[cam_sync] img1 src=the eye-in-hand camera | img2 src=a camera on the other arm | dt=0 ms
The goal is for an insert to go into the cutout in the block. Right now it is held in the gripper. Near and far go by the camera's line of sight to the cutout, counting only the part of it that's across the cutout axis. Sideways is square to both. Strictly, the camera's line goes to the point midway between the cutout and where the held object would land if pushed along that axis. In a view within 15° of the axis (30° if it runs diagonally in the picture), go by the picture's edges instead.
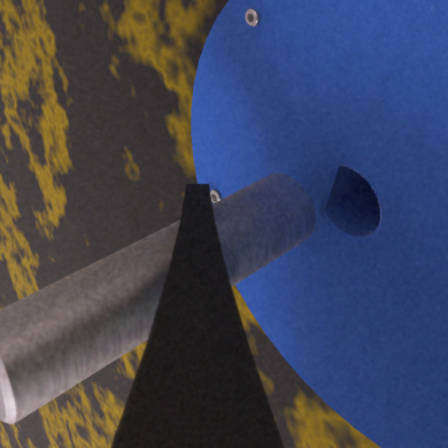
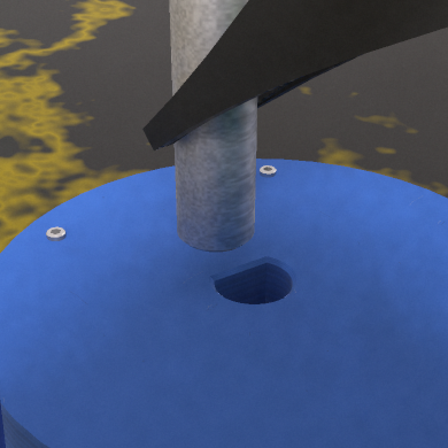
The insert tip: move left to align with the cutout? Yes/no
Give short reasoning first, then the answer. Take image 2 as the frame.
Tip at (215, 234), cutout at (253, 278)
Gap along the axis ≈ 7.2 mm
Pushed straight in, it lands at (215, 264)
Its miss has a component of 37.7 px left
Scale that way ≈ 5.02 px/mm
Offset = 37.7 / 5.02 = 7.5 mm
Final answer: No

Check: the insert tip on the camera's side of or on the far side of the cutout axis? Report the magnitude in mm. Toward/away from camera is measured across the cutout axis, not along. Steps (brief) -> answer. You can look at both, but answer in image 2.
Image 2: tip at (215, 234), cutout at (253, 278)
Image 1: tip at (290, 205), cutout at (345, 203)
Let g be the gap along the axis, d the offset away from image 2's camera, and s the offset to the right in image 2
s ≈ -7.5 mm
In image 2 it looks 8.5 mm out along the axis: 0.83 g + 0.56 d + 0.01 s = 8.5
In image 1 it looks -5.4 mm across the axis (down is positive): -1.0 d + 0.08 s = -5.4
Solving: g = 7.1 mm, d = 4.8 mm
Final answer: 4.8 mm to the far side

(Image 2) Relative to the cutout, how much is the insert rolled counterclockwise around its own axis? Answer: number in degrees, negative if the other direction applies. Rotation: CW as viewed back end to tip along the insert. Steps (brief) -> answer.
Across its tip, its midline runs from (191, 246) to (239, 222)
Matched to the cutout, that would run from (187, 243) to (243, 225)
So it's rolled about 12° counterclockwise
Final answer: 12
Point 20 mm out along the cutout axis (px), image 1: (281, 242)
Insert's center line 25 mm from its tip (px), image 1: (202, 254)
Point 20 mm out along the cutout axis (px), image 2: (255, 188)
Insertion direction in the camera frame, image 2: [-0.03, 0.80, 0.60]
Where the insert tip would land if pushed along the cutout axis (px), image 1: (312, 192)
